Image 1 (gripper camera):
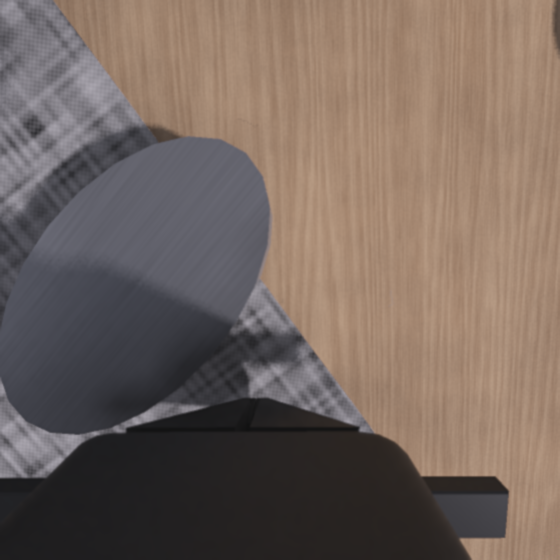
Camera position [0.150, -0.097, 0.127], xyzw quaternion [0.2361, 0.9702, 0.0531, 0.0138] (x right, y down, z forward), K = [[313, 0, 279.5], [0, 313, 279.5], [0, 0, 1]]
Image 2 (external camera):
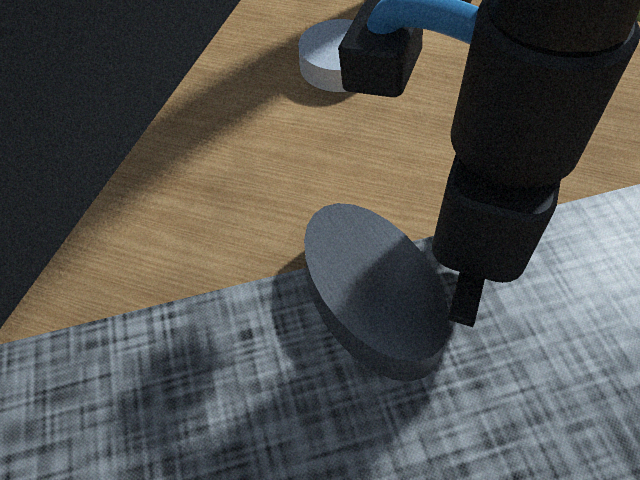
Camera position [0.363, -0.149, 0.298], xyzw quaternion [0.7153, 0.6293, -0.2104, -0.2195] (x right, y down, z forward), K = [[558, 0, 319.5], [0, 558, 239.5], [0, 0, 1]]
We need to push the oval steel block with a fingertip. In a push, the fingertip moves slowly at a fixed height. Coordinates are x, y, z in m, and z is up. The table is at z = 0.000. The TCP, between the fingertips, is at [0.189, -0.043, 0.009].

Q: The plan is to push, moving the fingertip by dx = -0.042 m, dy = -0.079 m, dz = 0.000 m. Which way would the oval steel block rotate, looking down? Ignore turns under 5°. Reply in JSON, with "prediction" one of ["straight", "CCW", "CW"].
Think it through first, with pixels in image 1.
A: The push goes from [256, 412] to [258, 182].
In image 1, it goes mostly up.
The center of mass is at [148, 287]. Projected to the push's height, it's at [154, 285].
The push's line passes right of the center of mass.
Pushing up, right of the center of mass, turns it counterclockwise.
Answer: {"prediction": "CCW"}
